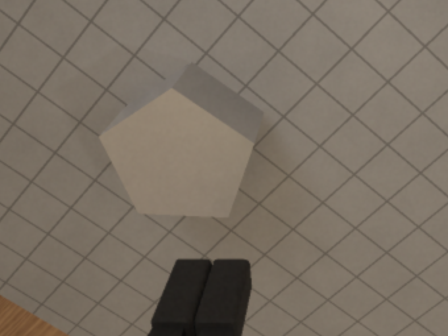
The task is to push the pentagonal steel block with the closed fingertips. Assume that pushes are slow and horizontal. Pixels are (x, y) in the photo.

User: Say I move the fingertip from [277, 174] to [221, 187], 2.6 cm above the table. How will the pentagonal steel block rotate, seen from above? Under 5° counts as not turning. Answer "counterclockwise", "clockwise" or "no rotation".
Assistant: clockwise
